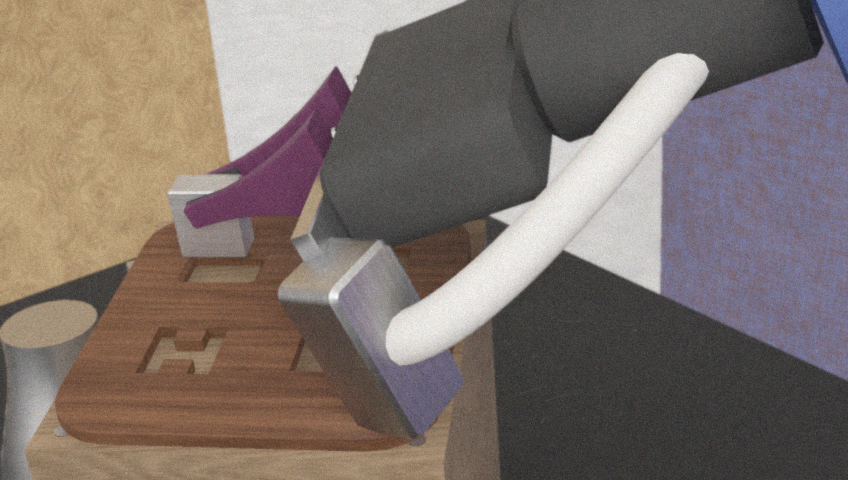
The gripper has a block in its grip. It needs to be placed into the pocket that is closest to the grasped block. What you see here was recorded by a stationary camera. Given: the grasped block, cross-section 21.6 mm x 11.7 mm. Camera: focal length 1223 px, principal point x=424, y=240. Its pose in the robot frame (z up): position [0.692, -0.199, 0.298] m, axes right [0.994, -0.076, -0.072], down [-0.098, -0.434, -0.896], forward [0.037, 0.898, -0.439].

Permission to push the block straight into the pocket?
Yes. It's lined up and straight, so slide it straight in.
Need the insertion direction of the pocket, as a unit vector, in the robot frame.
[0.02, 0.11, -0.99]
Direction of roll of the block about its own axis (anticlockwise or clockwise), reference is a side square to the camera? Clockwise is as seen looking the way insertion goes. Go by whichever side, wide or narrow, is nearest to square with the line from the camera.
clockwise
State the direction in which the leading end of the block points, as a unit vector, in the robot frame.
[0.02, 0.11, -0.99]
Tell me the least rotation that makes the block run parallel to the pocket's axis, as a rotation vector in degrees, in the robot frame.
[0, 0, 0]
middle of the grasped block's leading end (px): x=218, y=247
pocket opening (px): x=222, y=267
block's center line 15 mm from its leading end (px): x=210, y=208
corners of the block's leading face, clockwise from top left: x=193, y=239, x=253, y=239, x=244, y=256, x=183, y=256
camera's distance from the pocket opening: 40.8 cm
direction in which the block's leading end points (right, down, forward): [0.09, 0.84, 0.54]
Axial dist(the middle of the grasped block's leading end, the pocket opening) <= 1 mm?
no
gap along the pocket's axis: 8 mm
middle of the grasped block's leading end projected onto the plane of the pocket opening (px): x=222, y=267
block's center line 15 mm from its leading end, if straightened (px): x=210, y=208
